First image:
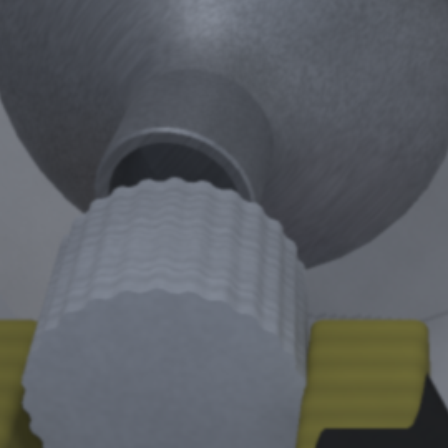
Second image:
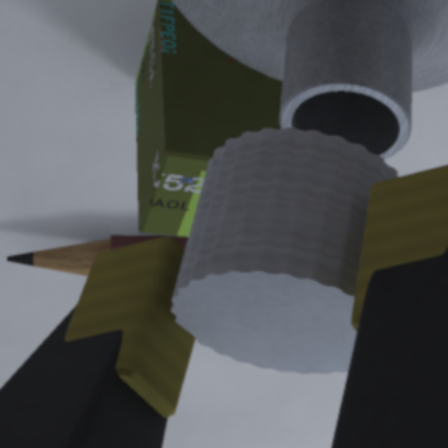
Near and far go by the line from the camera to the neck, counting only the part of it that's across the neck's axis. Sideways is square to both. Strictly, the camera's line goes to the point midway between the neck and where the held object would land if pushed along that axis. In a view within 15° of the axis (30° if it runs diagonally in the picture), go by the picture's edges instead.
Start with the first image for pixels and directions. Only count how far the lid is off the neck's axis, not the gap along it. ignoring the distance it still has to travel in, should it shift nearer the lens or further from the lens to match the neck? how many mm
nearer the lens, 1.5 mm

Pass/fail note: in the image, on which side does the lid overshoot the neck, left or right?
Right

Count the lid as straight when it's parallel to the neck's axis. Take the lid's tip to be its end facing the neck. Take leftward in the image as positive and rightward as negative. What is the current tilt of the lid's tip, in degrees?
6°
